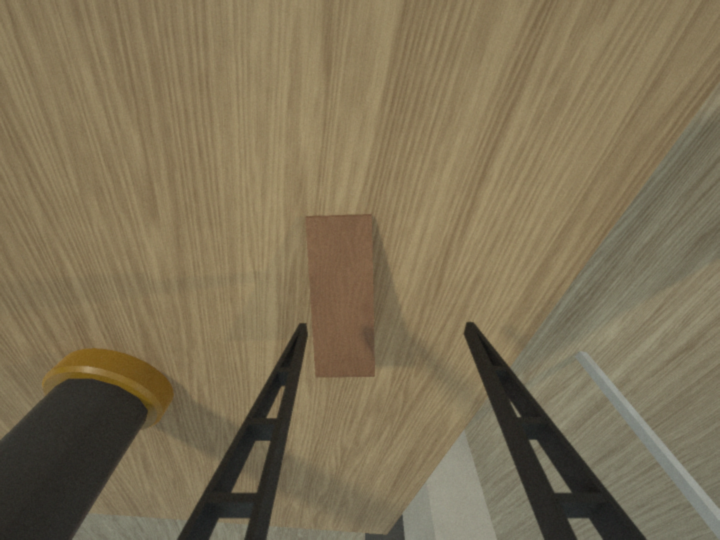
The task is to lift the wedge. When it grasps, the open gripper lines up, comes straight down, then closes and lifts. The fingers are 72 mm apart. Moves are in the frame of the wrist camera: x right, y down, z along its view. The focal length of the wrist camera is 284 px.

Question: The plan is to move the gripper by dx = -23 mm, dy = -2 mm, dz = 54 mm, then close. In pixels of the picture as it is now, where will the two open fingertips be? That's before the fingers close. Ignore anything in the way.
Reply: [286, 309] and [397, 308]

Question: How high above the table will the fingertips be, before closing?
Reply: 14 mm

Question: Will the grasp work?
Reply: Yes.

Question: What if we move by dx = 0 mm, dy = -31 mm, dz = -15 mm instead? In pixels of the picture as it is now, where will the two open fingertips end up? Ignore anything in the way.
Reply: [300, 260] and [478, 258]

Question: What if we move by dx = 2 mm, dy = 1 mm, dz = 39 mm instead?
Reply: [322, 316] and [443, 315]

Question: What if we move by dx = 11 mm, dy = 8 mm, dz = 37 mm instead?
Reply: [338, 330] and [460, 329]
